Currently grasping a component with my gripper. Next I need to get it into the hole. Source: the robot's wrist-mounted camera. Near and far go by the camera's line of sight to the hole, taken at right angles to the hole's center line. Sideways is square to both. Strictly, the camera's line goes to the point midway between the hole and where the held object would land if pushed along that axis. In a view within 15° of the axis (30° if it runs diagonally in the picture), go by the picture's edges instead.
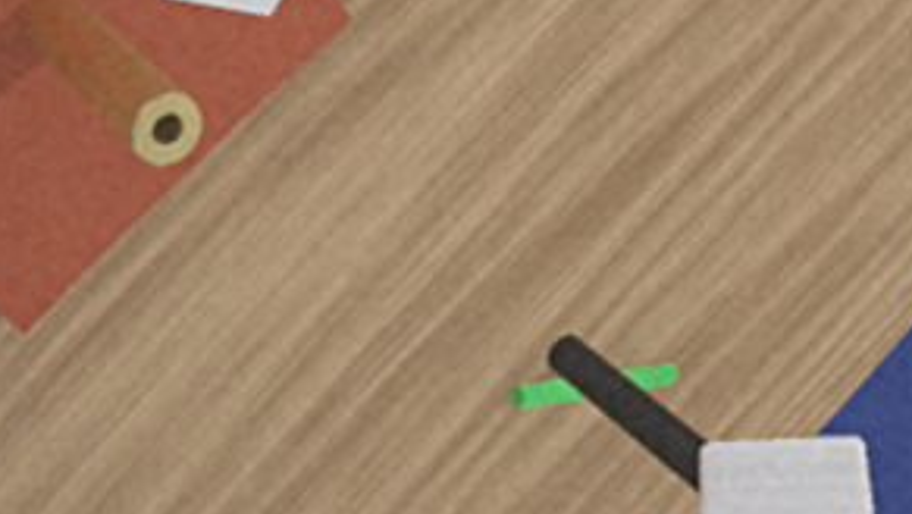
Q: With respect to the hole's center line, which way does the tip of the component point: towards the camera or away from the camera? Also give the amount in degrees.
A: 4 degrees away

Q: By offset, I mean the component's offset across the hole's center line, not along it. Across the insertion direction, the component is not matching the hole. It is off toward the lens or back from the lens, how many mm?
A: Back from the lens, 5.5 mm.

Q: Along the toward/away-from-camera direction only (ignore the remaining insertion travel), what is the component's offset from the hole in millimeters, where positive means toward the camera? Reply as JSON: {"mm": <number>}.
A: {"mm": -5.5}

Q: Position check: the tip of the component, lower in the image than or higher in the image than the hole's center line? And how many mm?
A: 11.7 mm higher

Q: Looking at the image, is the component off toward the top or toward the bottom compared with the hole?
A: It's off toward the top of the image.
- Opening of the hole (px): (168, 130)
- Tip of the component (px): (564, 353)
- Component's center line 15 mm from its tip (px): (643, 418)
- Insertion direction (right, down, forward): [-0.65, -0.49, 0.58]
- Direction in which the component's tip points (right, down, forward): [-0.60, -0.47, 0.64]

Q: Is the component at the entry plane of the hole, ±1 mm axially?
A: No
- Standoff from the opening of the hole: 85.7 mm
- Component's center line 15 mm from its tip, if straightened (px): (649, 420)
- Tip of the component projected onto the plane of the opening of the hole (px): (239, 92)
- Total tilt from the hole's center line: 4 degrees
